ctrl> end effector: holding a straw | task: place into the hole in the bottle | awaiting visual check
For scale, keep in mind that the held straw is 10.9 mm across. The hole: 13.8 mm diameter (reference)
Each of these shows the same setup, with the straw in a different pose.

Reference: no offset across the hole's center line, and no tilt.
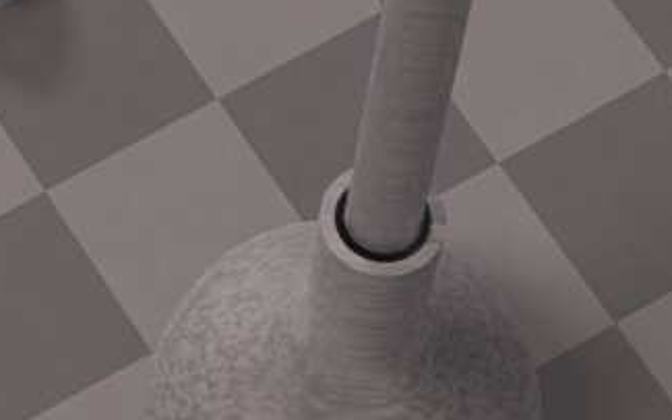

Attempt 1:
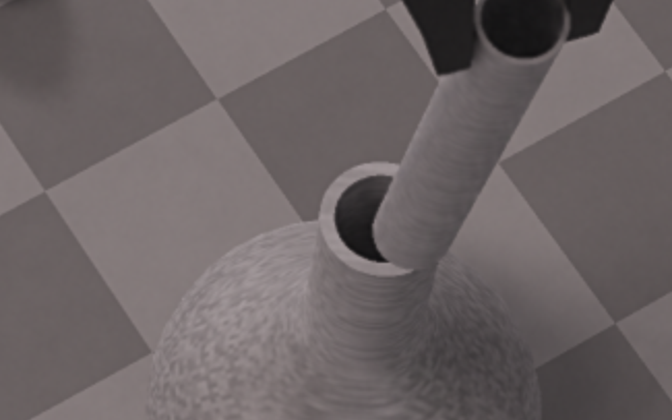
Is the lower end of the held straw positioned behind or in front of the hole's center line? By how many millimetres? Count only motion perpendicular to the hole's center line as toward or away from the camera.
in front, 8 mm

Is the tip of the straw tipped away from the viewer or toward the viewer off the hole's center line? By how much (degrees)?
away, 10°

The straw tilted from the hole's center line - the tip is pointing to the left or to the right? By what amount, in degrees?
left, 4°

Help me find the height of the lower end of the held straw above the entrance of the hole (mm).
15 mm
